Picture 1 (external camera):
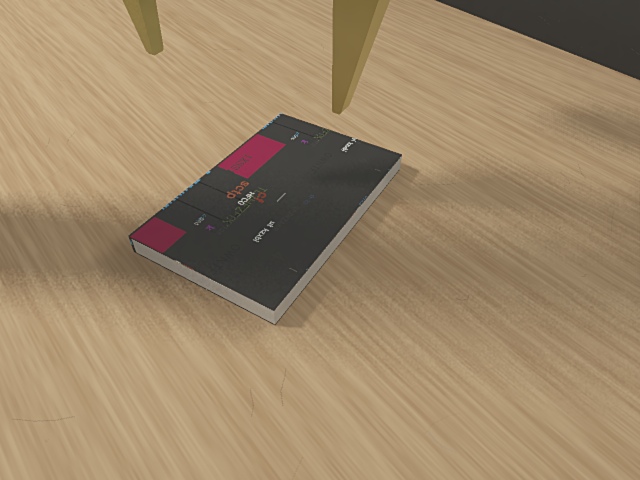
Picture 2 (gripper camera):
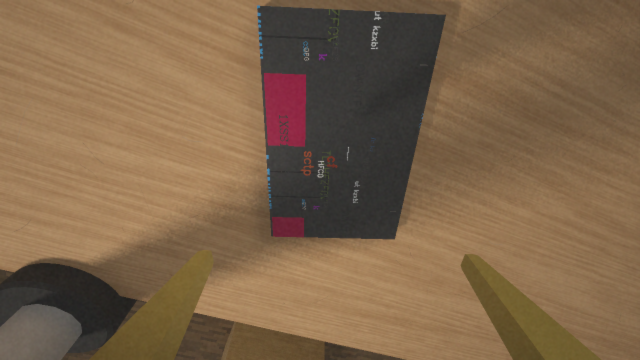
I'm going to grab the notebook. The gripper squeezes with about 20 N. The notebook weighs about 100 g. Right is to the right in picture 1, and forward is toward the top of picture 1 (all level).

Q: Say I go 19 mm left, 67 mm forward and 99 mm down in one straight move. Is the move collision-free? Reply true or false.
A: false
